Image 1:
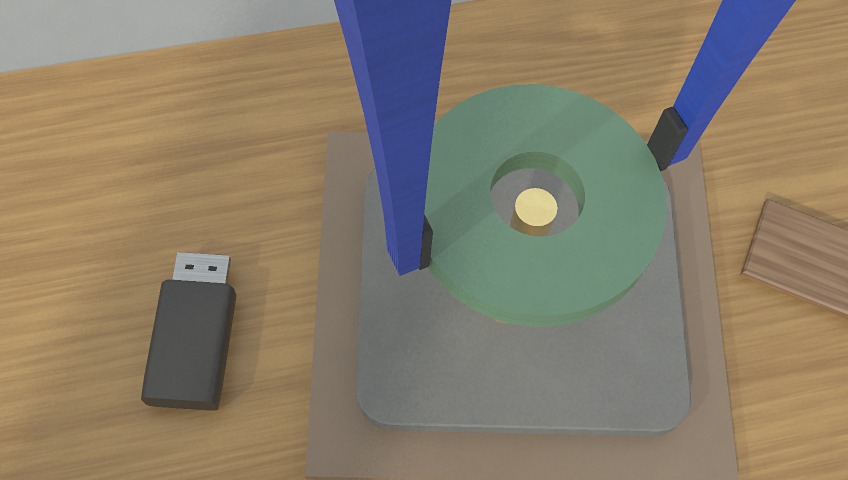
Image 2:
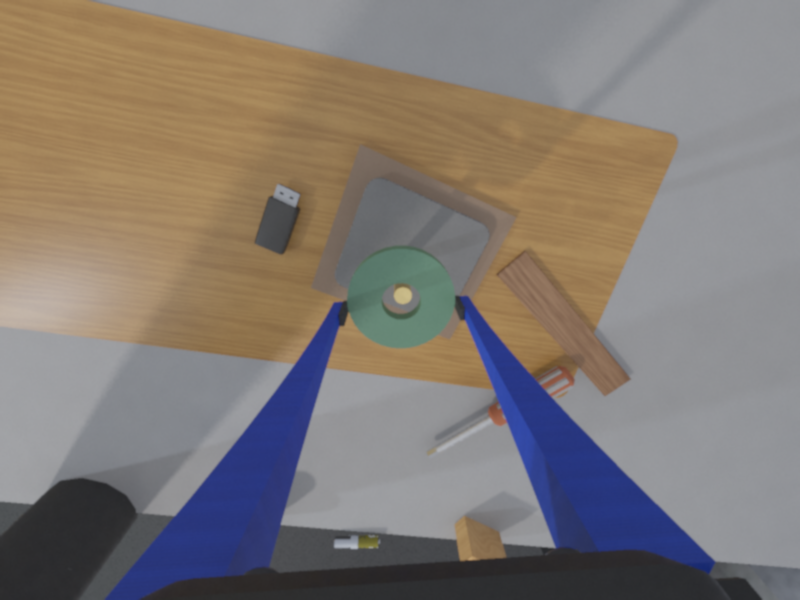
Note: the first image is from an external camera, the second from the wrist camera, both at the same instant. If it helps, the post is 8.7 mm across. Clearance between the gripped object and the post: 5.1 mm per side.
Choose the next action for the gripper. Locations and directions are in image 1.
It's lined up and straight, so slide it straight on.
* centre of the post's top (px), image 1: (536, 206)
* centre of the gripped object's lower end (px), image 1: (532, 208)
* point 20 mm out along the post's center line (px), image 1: (551, 159)
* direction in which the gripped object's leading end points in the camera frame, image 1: [-0.03, 0.41, 0.91]
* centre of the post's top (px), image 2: (402, 295)
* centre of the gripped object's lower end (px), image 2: (401, 296)
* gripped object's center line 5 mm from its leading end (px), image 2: (401, 300)
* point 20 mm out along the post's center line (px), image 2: (403, 313)
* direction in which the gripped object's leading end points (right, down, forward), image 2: [-0.04, -0.39, 0.92]
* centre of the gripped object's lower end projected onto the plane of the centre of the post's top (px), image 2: (401, 296)
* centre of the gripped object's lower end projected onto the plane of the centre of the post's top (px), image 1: (532, 209)
